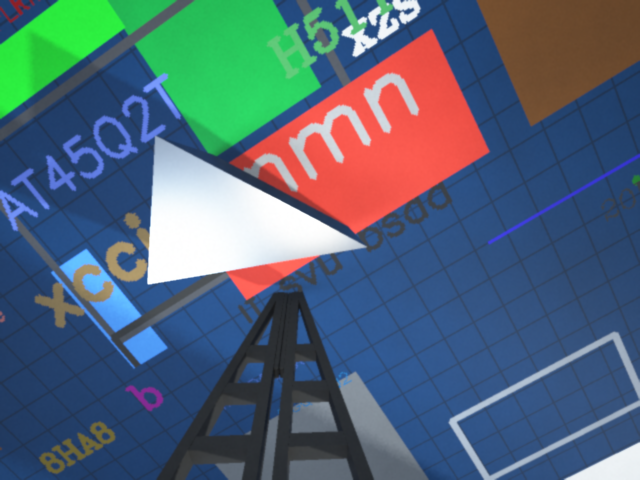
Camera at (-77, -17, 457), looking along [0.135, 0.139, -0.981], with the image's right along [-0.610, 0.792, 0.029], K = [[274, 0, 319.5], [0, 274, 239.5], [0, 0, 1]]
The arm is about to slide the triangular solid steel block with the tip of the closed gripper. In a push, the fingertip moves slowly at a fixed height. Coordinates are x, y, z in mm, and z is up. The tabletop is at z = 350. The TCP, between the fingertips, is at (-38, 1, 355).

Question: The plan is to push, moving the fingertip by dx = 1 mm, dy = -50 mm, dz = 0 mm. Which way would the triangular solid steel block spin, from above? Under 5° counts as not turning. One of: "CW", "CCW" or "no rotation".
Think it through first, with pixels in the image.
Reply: The push goes from (288, 296) to (177, 222).
In the image, it goes mostly left.
The center of mass is at (243, 216). Projected to the push's height, it's at (252, 212).
The push's line passes below the center of mass.
Pushing left, below the center of mass, turns it clockwise.
Answer: CW

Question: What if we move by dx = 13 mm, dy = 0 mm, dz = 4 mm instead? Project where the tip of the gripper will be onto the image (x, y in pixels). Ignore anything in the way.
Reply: (267, 326)

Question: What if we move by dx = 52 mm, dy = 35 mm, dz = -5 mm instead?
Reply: (282, 422)

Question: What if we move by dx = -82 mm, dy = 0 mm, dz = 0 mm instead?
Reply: (427, 120)
